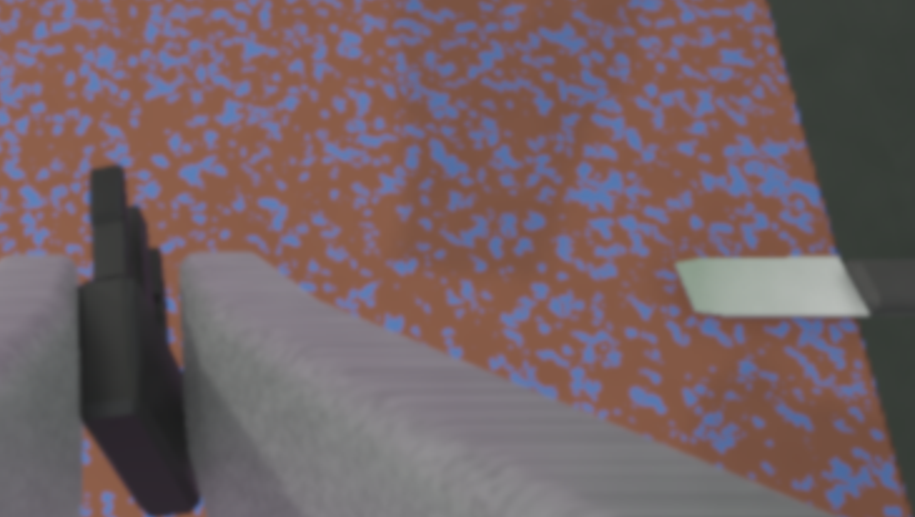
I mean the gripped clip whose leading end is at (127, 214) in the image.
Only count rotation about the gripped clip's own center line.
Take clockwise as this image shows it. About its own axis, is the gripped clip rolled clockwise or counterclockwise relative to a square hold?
counterclockwise
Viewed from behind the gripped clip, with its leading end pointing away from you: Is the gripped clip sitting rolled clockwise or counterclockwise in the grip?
counterclockwise
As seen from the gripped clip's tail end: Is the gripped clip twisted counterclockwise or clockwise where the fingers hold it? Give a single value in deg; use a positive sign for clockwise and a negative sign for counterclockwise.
-16
